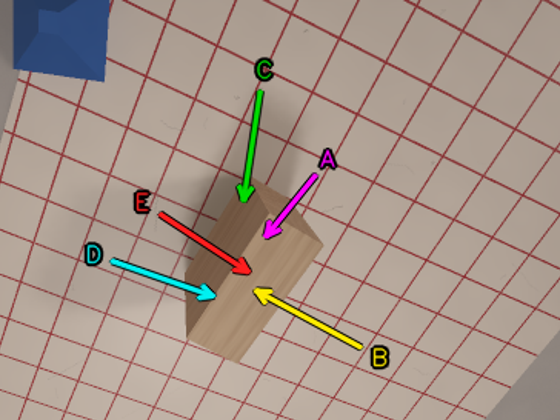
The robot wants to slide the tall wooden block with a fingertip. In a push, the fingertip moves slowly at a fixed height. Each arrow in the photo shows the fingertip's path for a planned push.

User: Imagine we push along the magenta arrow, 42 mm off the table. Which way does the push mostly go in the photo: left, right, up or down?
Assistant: down

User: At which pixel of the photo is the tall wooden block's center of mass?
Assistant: (242, 261)

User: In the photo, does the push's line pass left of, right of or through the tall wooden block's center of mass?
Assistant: Through it

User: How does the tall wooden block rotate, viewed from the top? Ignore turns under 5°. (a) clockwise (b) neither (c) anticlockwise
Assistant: b
